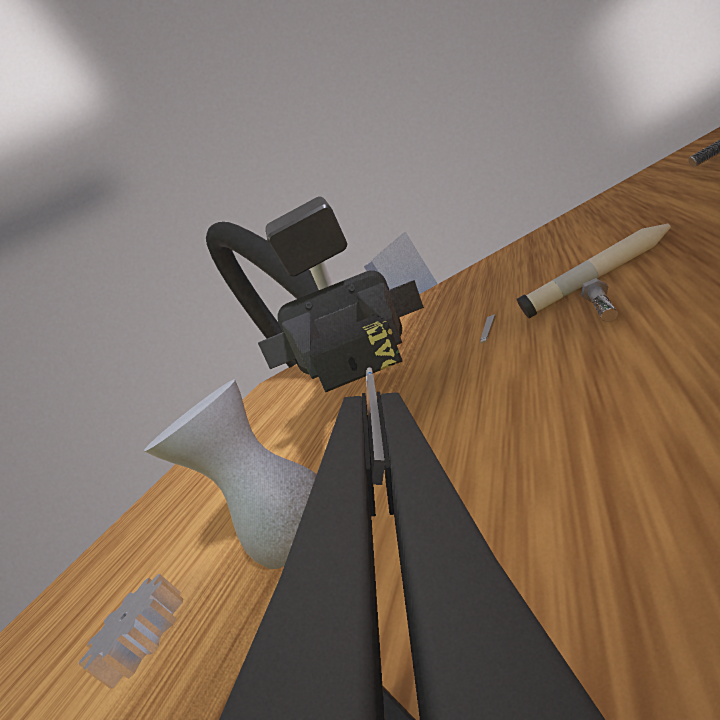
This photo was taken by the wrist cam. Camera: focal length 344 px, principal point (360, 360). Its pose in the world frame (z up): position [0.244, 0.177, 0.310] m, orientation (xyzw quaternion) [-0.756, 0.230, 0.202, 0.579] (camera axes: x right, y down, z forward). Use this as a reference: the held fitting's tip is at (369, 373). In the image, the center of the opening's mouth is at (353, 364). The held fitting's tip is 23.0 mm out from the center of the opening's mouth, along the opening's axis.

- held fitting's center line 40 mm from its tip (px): (377, 463)
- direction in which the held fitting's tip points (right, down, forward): [-0.02, -0.46, 0.89]
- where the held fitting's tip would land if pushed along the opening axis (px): (361, 359)
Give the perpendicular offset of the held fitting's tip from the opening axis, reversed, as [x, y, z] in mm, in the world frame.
[-3.8, 0.0, 0.4]
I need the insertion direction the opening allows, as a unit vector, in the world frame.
[0.00, 1.00, -0.03]
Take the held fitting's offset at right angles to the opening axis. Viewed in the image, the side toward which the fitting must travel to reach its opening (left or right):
Left
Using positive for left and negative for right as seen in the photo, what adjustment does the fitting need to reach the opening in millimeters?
+3 mm
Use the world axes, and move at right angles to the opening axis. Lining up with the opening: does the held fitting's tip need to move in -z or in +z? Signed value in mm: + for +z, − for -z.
0
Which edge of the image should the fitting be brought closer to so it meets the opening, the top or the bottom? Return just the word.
bottom
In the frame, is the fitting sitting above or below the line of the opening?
Above
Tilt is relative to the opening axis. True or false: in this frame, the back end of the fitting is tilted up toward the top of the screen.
False
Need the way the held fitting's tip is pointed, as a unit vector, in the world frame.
[0.21, 0.97, 0.15]
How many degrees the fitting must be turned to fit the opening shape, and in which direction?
24° counterclockwise
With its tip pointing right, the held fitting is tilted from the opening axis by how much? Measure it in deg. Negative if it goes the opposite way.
4
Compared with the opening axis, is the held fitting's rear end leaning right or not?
no
